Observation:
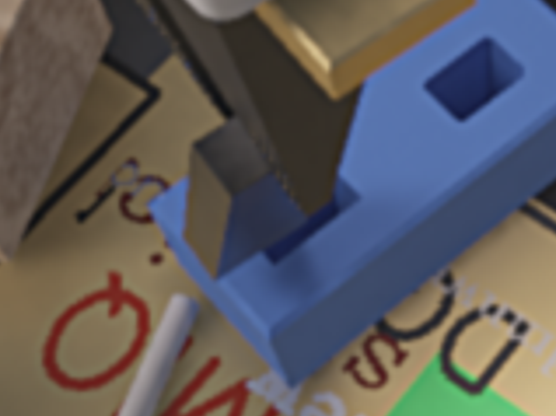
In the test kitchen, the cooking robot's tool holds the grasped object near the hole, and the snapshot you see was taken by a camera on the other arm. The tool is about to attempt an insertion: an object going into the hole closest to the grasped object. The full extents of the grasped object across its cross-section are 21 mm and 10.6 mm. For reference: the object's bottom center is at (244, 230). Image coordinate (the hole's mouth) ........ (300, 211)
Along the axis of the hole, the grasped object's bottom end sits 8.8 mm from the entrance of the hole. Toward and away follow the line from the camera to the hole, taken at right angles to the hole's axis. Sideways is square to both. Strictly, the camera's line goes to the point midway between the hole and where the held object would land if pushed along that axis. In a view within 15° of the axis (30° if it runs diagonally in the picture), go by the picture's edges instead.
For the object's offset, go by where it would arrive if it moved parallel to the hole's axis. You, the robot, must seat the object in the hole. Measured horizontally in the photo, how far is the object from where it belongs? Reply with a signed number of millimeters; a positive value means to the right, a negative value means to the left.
-11 mm
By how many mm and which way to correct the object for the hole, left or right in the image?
11 mm right
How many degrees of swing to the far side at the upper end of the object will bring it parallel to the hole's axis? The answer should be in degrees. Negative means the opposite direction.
15
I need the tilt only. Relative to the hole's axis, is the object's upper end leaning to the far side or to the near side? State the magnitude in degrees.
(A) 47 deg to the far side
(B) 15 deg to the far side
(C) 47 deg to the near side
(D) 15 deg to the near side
D
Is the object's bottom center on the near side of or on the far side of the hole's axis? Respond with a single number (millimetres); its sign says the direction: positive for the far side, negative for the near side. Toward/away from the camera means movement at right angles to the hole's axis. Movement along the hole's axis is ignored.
-5
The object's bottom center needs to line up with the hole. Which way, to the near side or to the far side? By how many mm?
5 mm to the far side
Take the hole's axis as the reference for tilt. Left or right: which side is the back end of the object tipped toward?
Right
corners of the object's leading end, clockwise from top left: (181, 238), (272, 180), (304, 223), (214, 283)
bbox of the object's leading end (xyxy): [181, 180, 304, 283]
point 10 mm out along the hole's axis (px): (292, 188)
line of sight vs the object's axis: 15 deg
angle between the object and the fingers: 18 deg
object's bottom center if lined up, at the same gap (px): (293, 191)
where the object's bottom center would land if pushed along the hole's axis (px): (252, 250)
